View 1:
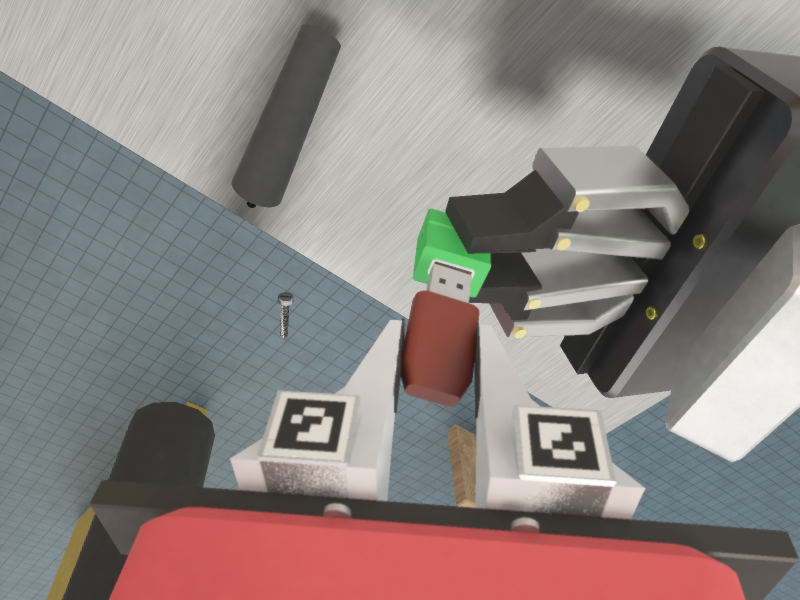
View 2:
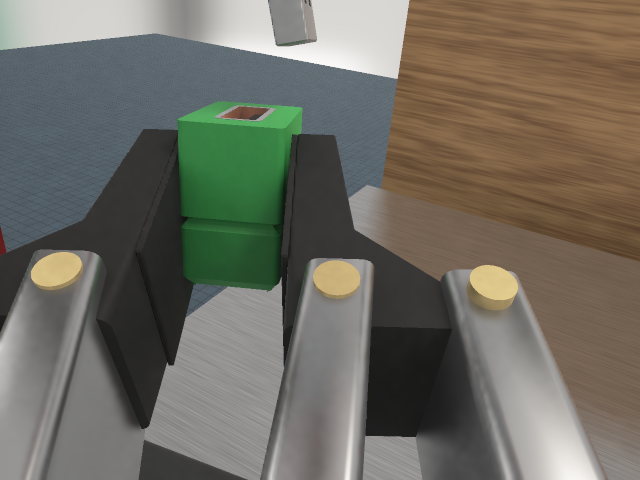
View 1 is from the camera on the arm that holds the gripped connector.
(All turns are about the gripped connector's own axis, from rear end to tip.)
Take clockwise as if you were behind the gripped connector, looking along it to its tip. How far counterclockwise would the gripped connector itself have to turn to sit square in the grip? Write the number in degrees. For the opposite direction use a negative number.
17

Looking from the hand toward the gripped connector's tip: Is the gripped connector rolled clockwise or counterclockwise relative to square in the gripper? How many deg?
Clockwise, 17°

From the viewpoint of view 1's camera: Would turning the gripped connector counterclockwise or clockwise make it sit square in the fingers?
Counterclockwise
